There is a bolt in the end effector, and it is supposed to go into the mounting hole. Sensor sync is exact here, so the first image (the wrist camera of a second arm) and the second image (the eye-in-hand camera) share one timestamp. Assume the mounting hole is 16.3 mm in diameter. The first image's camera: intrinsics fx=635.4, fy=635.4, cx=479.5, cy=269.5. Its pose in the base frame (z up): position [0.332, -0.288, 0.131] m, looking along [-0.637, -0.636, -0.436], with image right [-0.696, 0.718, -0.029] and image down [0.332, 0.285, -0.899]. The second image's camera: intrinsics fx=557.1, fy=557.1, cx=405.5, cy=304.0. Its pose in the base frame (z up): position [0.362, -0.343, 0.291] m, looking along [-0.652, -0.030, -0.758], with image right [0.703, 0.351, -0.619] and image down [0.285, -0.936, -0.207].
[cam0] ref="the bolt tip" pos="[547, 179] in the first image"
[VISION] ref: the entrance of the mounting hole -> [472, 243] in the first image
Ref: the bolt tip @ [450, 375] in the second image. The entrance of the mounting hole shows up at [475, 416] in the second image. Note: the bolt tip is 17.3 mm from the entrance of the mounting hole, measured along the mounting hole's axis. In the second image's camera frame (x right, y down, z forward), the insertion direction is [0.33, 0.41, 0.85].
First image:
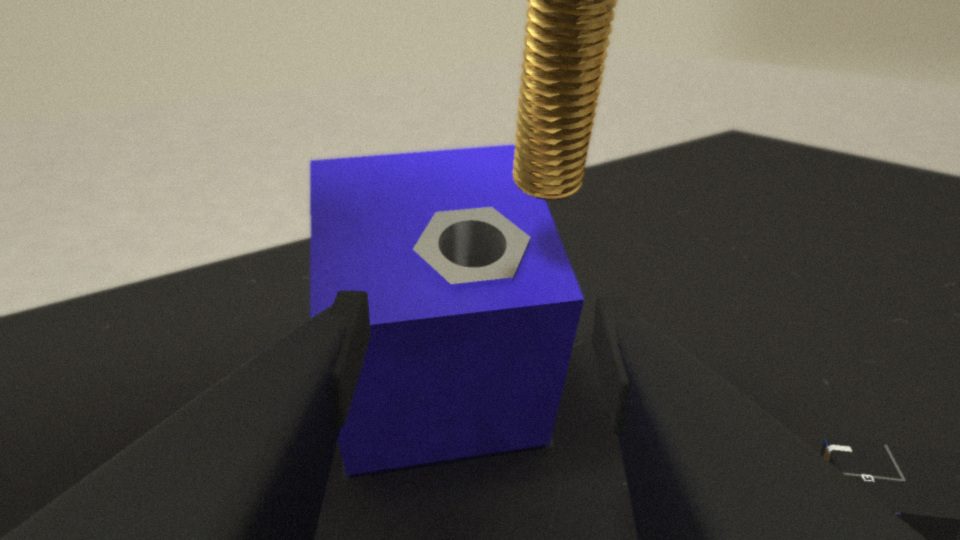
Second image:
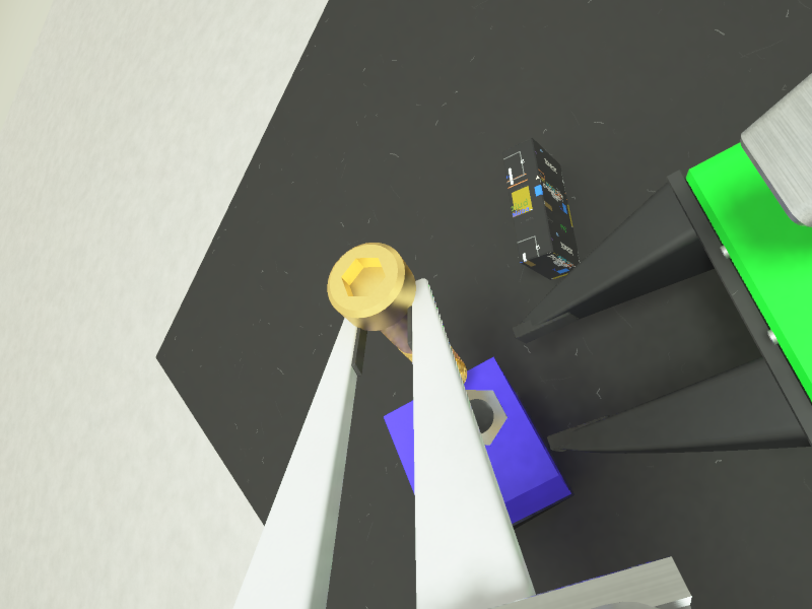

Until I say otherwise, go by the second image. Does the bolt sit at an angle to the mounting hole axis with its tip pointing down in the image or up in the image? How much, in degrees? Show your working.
Tip at [450, 375]
50 mm back along its center line: [414, 334]
If it were straight, that would be at [414, 333]
The difference has a component of 0.4 px down in the image
At about 2.54 px/mm, that's 0.4 / 2.54 = 0.2 mm
Its back end leans asin(0.2 / 50) = 0° that way
Answer: 0 deg
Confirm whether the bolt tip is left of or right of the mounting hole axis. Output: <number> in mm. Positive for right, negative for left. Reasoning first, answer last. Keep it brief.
Tip at [450, 375], mounting hole at [475, 416]
Gap along the axis ≈ 17.3 mm
Pushed straight in, it lands at [460, 386]
Its miss has a component of 14.1 px left
Scale that way ≈ 2.14 px/mm
Offset = 14.1 / 2.14 = 6.6 mm
Answer: -6.6
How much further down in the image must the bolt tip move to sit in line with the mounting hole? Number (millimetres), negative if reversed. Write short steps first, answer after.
Tip at [450, 375], mounting hole at [475, 416]
Gap along the axis ≈ 17.3 mm
Pushed straight in, it lands at [460, 386]
Its miss has a component of 31.9 px up in the image
Scale that way ≈ 2.13 px/mm
Offset = 31.9 / 2.13 = 15.0 mm
Answer: +15.0
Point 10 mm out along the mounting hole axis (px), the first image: [473, 211]
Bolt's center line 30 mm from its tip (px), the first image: [564, 52]
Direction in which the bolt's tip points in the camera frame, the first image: [-0.03, 0.69, 0.72]
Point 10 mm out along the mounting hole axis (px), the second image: [470, 411]
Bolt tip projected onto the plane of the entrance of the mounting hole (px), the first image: [538, 235]
